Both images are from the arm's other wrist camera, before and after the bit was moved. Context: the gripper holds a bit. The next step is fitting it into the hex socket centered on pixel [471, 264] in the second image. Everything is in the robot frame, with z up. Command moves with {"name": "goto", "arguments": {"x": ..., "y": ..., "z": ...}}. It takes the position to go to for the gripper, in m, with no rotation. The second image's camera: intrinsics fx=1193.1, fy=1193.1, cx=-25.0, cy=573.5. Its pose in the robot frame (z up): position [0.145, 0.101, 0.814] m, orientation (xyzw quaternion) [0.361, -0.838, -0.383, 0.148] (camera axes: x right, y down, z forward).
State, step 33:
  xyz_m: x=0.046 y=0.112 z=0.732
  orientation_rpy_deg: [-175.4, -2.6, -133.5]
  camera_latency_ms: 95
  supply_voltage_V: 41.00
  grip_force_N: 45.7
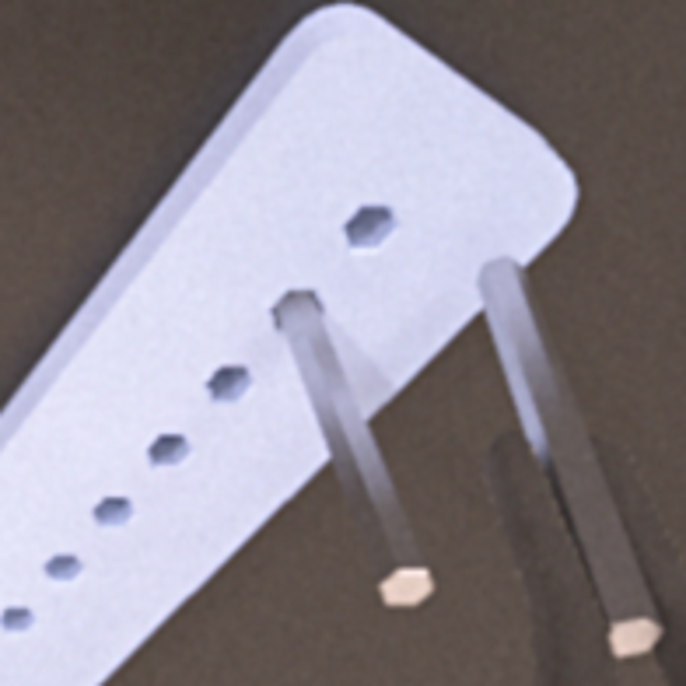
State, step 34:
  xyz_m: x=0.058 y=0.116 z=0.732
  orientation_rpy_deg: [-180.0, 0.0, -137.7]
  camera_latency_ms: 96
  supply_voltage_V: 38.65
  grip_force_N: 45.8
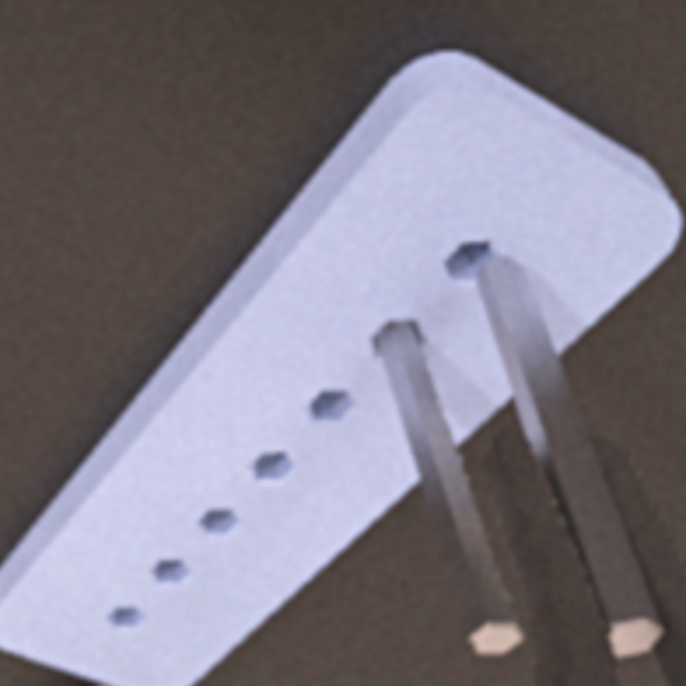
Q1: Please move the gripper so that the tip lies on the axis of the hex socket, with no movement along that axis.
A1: {"name": "goto", "arguments": {"x": 0.059, "y": 0.118, "z": 0.732}}

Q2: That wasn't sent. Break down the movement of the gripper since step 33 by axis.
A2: x=0.012 y=0.004 z=0.000
